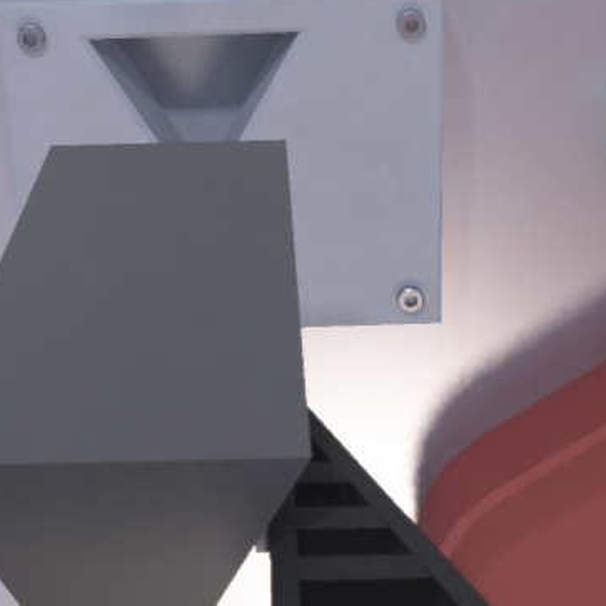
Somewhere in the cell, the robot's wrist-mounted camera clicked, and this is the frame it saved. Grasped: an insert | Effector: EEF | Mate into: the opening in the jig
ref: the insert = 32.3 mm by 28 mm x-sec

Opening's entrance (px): [196, 95]
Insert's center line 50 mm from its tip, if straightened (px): [144, 394]
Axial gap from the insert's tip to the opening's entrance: 35.5 mm
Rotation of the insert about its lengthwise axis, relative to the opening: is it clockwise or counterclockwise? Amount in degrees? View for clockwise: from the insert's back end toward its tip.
Clockwise, 1°
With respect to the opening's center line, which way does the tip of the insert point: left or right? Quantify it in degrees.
0°
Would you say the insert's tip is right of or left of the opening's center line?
Left
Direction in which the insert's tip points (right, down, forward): [0.00, -0.30, 0.95]
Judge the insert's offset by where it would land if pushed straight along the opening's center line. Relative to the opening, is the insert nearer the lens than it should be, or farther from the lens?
Farther
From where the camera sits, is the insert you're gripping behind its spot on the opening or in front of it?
Behind
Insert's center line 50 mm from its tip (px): [143, 387]
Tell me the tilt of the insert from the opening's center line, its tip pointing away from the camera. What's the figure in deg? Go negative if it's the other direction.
+1
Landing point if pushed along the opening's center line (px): [183, 122]
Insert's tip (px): [171, 205]
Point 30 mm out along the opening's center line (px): [188, 161]
